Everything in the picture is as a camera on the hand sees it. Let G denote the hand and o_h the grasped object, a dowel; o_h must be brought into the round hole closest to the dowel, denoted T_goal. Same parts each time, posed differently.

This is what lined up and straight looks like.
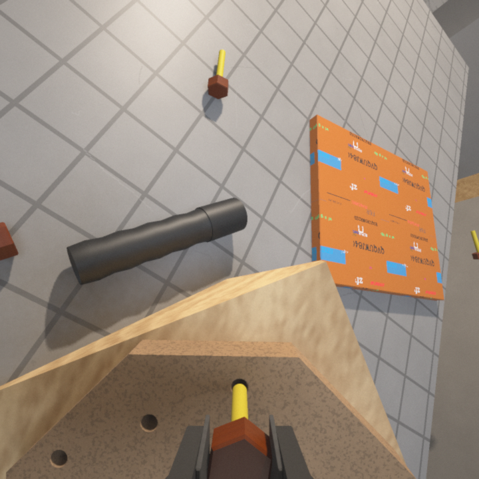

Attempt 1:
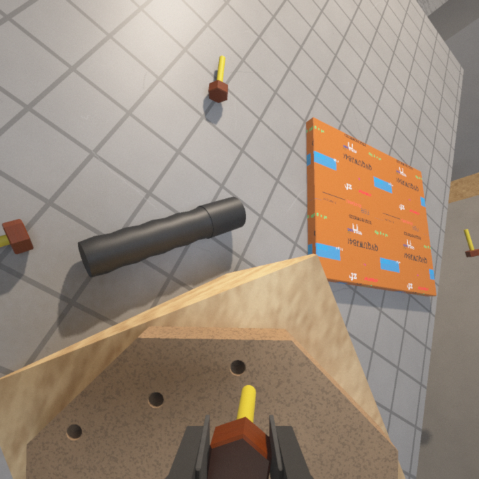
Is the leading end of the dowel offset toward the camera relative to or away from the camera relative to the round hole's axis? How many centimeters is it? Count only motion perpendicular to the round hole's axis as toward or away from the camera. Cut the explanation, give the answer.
Away, 0.23 cm
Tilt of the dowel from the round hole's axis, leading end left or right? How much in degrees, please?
Right, 6°
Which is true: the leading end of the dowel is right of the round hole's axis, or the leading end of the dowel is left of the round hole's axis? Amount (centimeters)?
Right, 0.32 cm
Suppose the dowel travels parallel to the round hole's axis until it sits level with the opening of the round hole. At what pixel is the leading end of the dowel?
[247, 374]

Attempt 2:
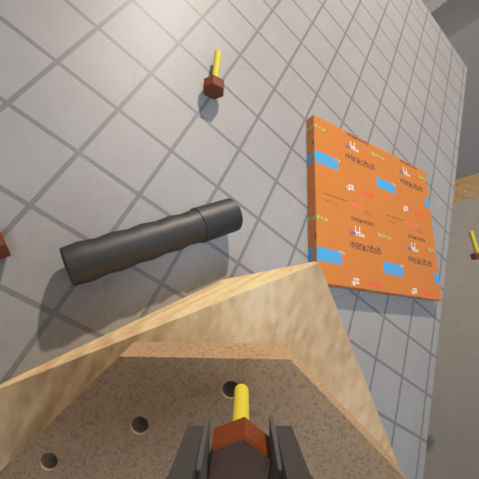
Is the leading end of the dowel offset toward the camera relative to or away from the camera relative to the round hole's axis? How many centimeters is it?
Toward, 0.05 cm
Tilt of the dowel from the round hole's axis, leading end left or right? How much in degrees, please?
Right, 1°
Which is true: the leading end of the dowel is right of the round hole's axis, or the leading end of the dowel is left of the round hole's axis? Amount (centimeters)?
Right, 0.32 cm
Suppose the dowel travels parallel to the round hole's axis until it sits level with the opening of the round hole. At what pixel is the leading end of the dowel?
[241, 388]

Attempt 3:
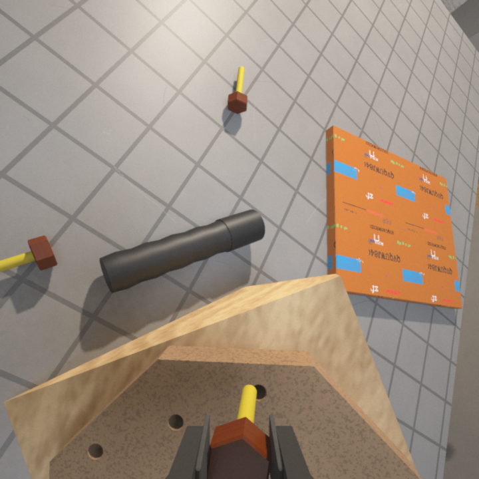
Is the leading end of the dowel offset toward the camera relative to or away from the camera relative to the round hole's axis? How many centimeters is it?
Toward, 0.53 cm
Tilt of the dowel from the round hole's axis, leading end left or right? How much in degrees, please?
Right, 3°
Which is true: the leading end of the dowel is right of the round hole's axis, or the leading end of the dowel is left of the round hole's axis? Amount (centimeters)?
Left, 0.28 cm
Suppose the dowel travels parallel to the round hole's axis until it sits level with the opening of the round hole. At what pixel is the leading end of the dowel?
[250, 376]

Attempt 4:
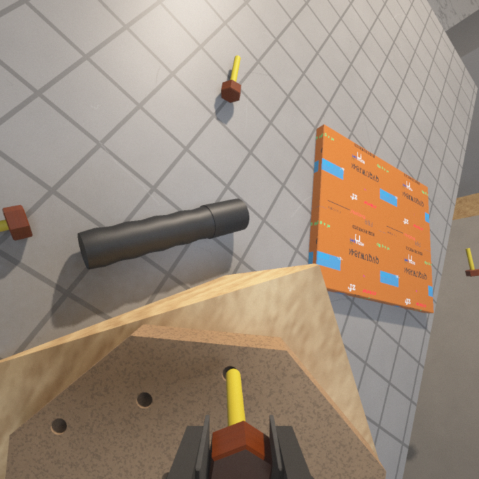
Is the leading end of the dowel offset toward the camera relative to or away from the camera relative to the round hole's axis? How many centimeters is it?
Toward, 0.43 cm
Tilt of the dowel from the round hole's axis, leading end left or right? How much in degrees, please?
Left, 4°
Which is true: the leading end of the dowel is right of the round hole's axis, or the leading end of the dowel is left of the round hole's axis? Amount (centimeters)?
Right, 0.10 cm
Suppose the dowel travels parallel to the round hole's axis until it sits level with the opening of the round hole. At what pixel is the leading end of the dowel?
[233, 361]

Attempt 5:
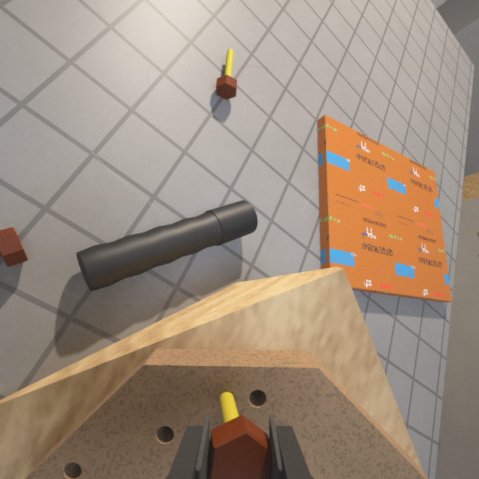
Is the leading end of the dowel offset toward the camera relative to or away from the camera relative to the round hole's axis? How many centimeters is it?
Toward, 0.02 cm
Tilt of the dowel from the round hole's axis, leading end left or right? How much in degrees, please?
Left, 8°
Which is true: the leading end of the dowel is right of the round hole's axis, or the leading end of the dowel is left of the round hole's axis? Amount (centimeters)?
Left, 0.92 cm
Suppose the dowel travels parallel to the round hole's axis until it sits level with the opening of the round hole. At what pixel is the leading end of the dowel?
[226, 398]

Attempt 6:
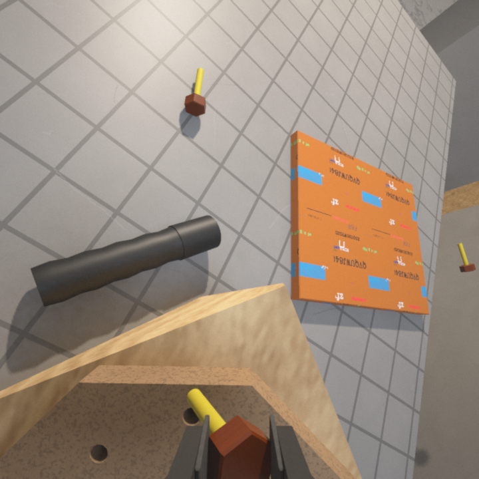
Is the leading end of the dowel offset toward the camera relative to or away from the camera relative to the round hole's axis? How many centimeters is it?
Toward, 0.77 cm
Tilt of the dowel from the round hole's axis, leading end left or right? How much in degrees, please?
Left, 27°
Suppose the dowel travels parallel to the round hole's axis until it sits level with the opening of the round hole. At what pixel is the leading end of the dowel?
[195, 390]

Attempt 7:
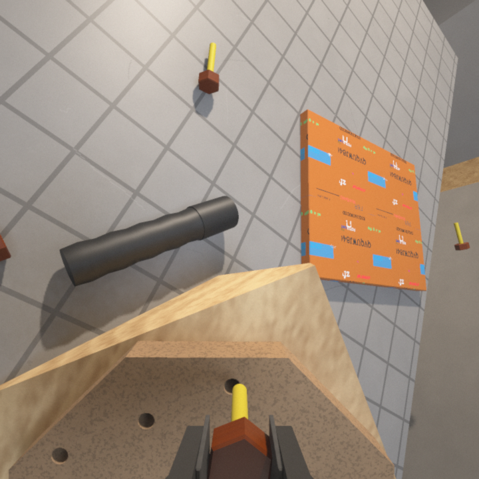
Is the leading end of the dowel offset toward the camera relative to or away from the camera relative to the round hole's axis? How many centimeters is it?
Toward, 0.26 cm
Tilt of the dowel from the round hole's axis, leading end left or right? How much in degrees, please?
Right, 2°
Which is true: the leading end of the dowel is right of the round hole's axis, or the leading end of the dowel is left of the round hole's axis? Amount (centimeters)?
Right, 0.22 cm
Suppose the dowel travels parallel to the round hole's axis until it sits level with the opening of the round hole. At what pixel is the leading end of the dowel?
[238, 378]
